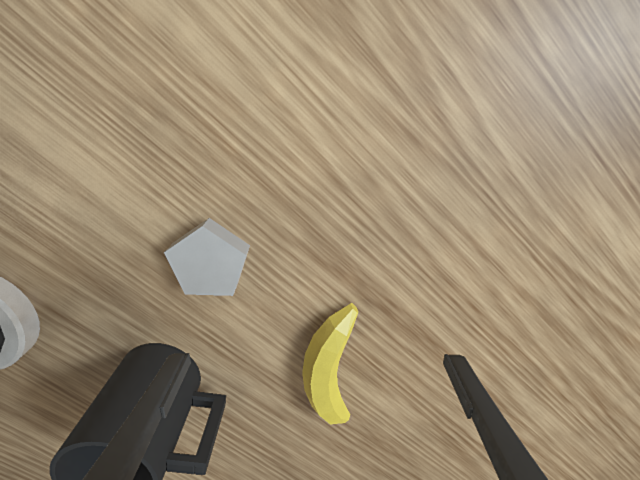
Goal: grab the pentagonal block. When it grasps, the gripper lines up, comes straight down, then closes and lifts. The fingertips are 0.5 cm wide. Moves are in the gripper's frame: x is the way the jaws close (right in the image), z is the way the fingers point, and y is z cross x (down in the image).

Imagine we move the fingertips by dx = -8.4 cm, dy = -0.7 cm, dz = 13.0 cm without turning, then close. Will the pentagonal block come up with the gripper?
No

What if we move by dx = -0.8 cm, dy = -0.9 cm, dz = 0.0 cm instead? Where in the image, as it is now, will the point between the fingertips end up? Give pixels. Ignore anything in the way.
(297, 339)

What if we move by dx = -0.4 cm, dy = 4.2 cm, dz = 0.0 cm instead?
(307, 431)

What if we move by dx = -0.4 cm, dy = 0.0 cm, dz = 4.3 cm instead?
(309, 301)

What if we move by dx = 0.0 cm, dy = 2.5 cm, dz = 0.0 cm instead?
(316, 402)
